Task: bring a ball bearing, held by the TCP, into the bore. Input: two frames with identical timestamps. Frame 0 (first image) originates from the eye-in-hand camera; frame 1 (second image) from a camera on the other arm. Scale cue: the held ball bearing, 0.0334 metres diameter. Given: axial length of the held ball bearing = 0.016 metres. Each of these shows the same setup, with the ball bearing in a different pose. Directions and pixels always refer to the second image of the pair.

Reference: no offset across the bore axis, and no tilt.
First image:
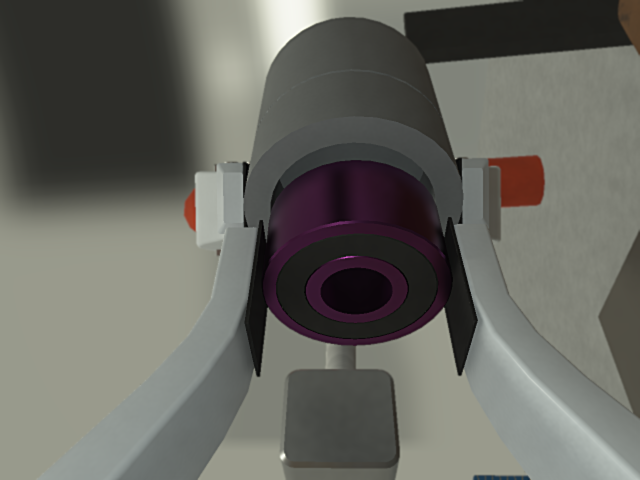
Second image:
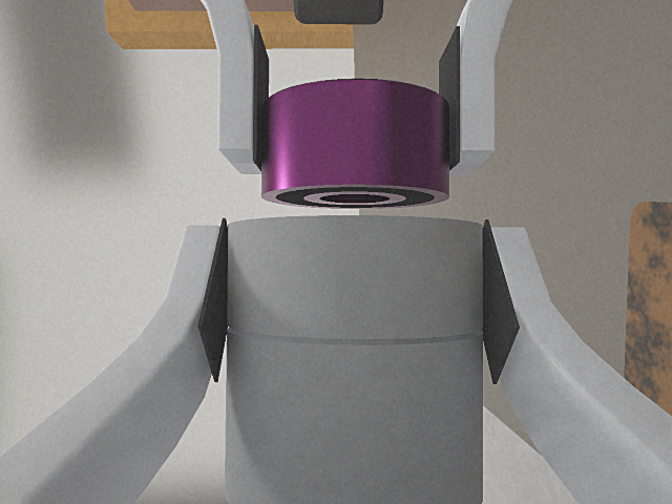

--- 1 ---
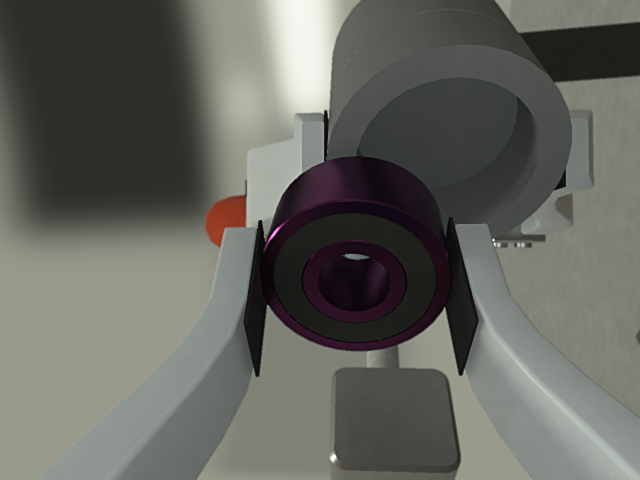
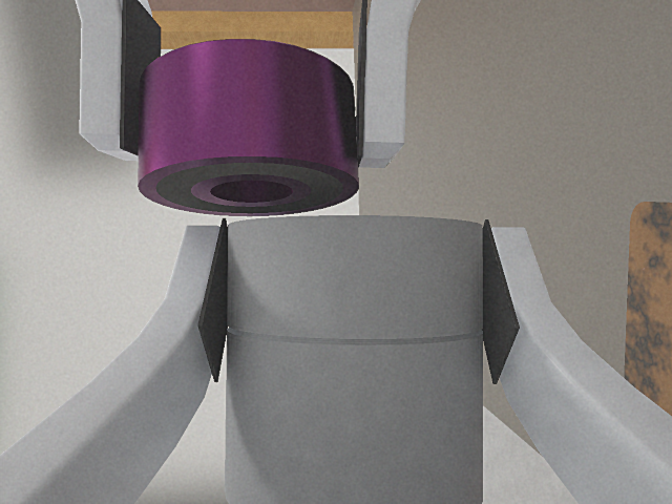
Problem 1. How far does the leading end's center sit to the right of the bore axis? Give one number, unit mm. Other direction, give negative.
-17.1

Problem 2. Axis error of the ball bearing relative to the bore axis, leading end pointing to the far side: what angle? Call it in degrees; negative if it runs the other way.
-7

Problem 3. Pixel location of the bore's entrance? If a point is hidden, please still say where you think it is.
(354,227)

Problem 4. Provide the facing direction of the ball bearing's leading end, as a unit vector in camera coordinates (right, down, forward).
[0.04, 0.99, -0.16]

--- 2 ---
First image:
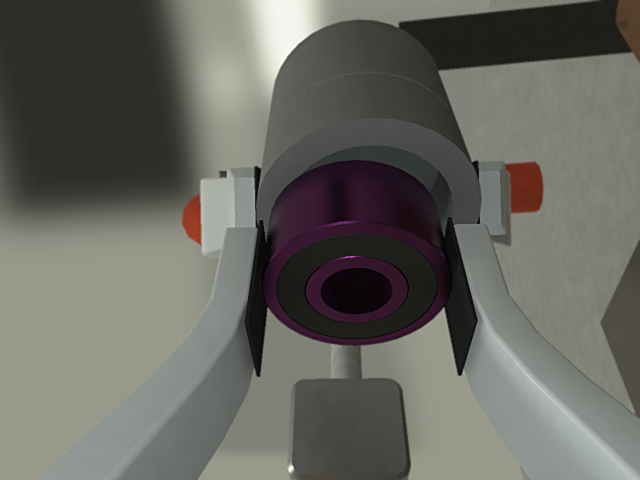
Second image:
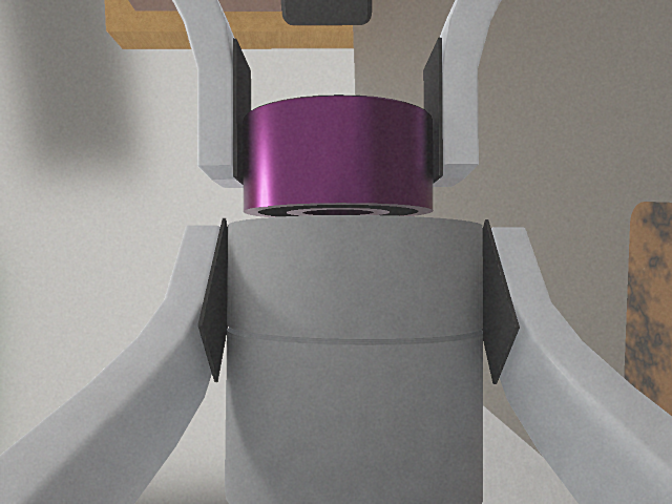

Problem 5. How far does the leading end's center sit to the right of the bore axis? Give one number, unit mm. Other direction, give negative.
-3.0

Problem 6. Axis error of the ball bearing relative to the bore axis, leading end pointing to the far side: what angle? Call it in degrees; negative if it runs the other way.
1

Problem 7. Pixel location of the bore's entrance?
(354,227)

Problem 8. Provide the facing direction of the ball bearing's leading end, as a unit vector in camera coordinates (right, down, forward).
[0.00, 1.00, -0.02]
